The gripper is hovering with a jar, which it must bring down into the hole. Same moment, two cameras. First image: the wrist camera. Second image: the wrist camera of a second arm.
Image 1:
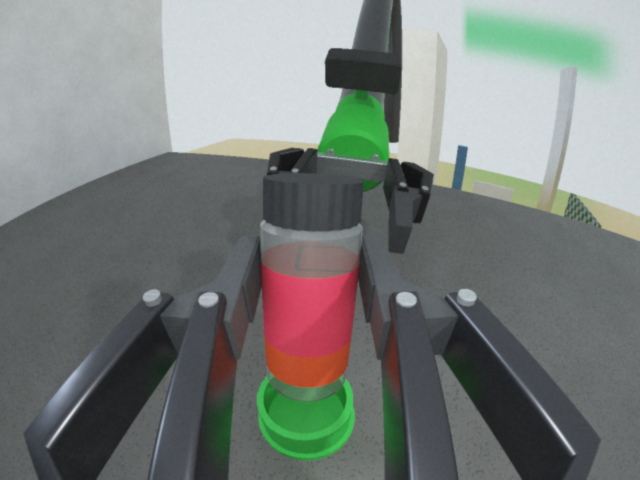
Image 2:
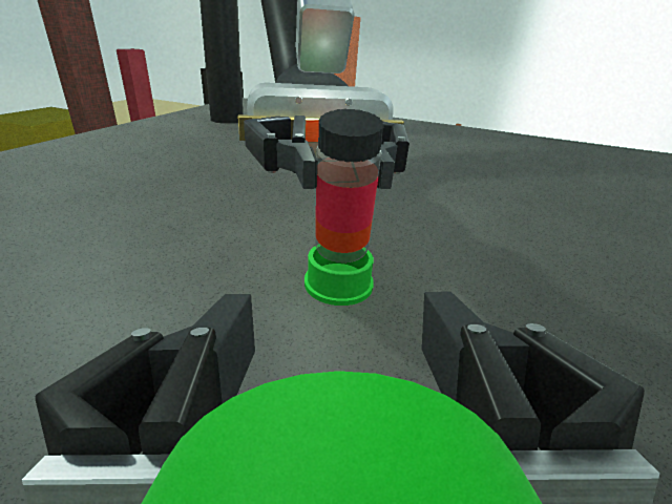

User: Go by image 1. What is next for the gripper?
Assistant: Tilt the jar's upper end 4° left and 11° toward the camera, pivoting on its lower end. Shift the jar 1.4 mm left and 4.4 mm toward the camera. Then slide it straight in.
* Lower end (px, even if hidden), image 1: (306, 375)
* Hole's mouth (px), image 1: (304, 396)
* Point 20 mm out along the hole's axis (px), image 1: (302, 369)
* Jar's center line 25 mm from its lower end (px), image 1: (308, 325)
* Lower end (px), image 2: (341, 246)
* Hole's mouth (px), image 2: (340, 256)
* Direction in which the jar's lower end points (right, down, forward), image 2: [-0.05, 0.73, 0.68]
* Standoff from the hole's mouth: 9.1 mm
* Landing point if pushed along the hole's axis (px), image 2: (340, 260)
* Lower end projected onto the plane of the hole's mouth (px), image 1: (307, 387)
